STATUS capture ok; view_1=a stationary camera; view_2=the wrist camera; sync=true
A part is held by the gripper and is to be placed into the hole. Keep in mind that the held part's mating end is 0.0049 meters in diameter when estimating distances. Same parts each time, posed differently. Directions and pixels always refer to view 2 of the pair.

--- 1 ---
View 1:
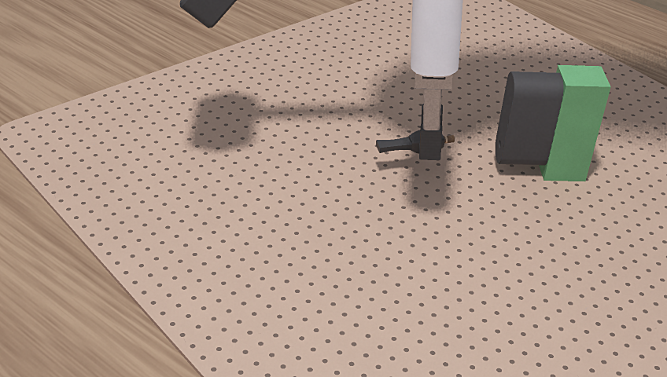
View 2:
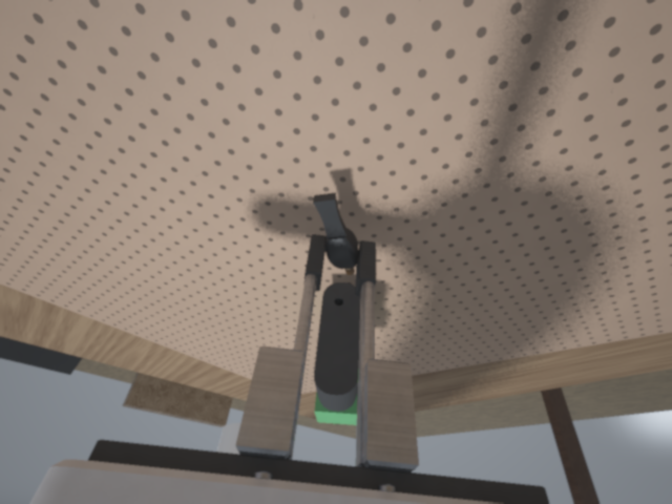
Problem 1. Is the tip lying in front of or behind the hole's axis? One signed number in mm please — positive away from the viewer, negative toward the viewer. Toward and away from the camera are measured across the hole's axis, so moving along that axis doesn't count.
1

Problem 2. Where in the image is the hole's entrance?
[339, 301]

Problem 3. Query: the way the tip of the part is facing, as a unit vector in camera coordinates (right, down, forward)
[0.24, 0.62, 0.75]

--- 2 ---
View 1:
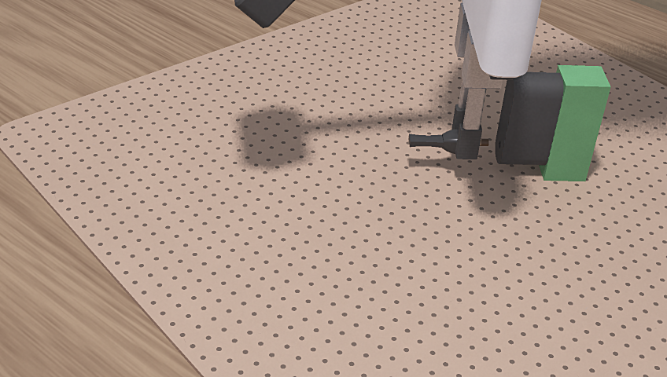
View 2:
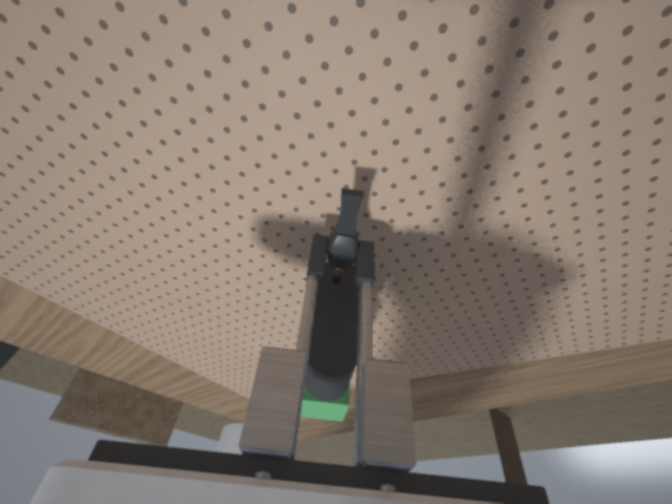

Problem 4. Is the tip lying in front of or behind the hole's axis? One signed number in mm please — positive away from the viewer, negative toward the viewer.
-1

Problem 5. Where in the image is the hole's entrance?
[336, 279]

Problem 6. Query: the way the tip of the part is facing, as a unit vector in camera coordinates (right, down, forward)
[-0.10, 0.66, 0.74]

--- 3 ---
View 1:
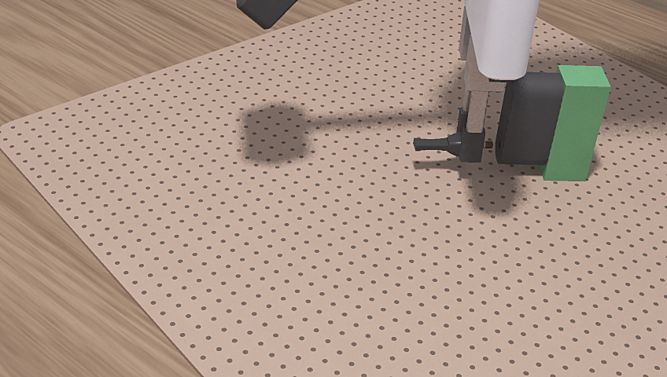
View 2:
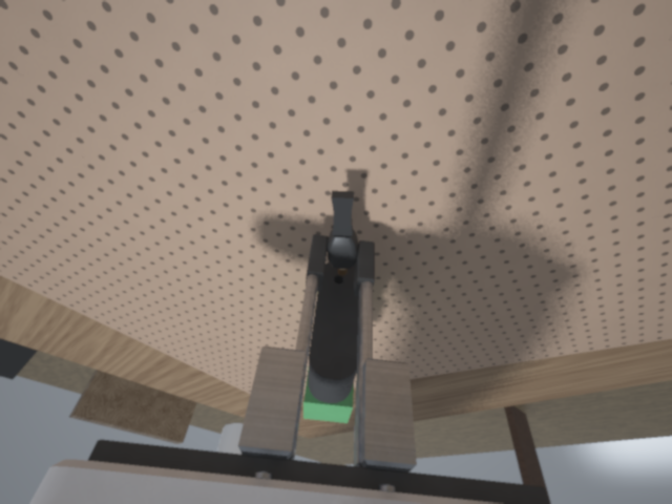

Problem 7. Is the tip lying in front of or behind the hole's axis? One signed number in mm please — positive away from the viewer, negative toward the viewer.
2

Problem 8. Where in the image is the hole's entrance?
[338, 279]

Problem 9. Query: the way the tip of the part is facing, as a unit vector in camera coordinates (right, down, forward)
[0.01, 0.64, 0.77]

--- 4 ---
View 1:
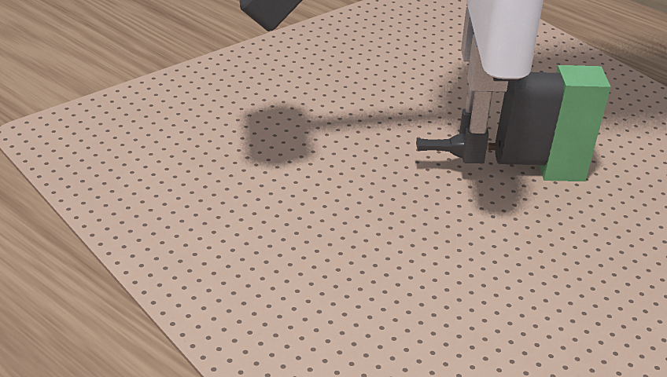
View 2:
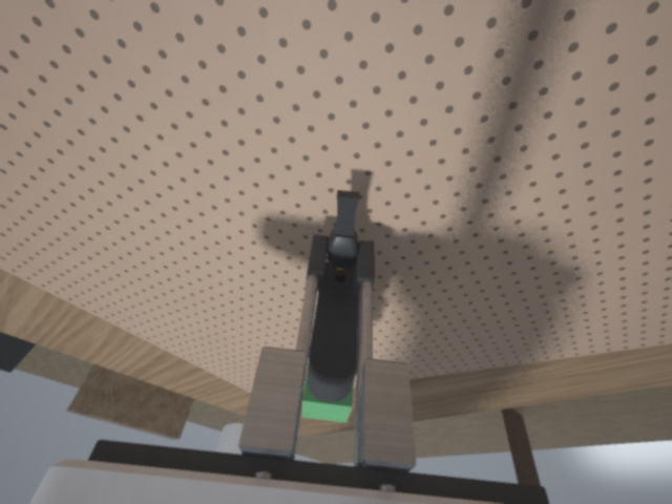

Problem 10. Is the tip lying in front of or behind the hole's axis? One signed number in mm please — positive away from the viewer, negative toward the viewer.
2

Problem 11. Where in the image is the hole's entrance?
[340, 277]

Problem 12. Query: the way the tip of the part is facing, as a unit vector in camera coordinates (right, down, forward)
[-0.05, 0.64, 0.76]
